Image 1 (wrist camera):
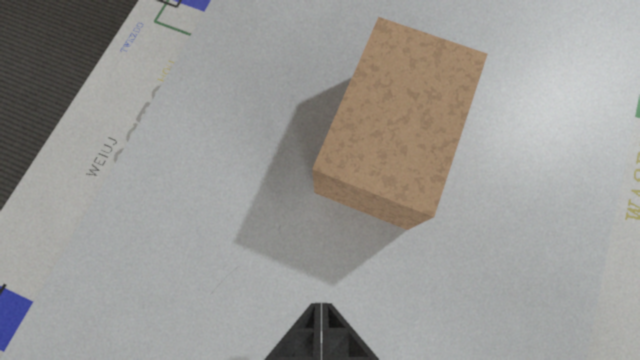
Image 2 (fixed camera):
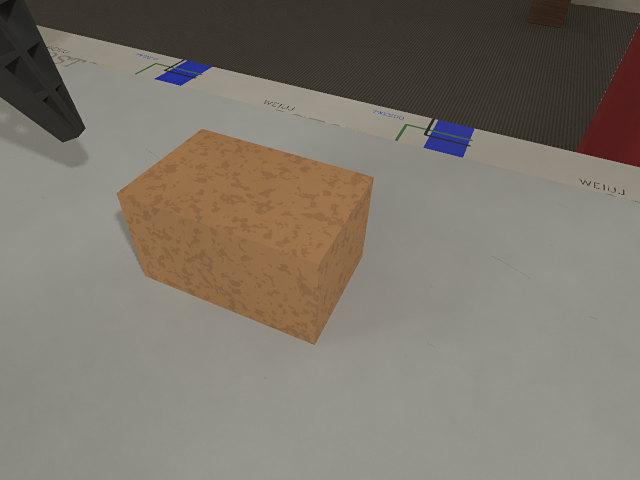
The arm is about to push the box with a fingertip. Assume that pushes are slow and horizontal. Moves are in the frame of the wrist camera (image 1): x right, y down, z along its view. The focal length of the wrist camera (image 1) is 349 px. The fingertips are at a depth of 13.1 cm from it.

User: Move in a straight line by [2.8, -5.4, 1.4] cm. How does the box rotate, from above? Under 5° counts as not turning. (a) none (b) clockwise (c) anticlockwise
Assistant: a

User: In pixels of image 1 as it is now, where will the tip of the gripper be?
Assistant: [389, 170]
